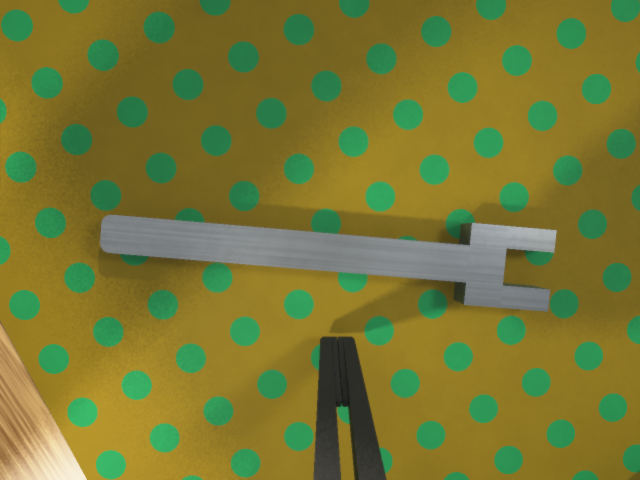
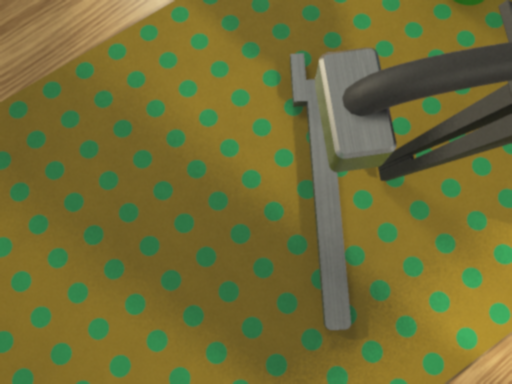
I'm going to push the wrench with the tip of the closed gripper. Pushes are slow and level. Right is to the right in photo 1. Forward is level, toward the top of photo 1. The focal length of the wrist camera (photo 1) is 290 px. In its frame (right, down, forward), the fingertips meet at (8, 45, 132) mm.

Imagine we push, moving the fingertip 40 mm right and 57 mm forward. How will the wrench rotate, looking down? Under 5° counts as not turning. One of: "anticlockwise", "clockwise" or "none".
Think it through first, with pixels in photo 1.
The push goes from (336, 339) to (426, 214).
In photo 1, it goes mostly up.
The center of mass is at (349, 253).
The push's line passes right of the center of mass.
Pushing up, right of the center of mass, turns it counterclockwise.
Answer: anticlockwise
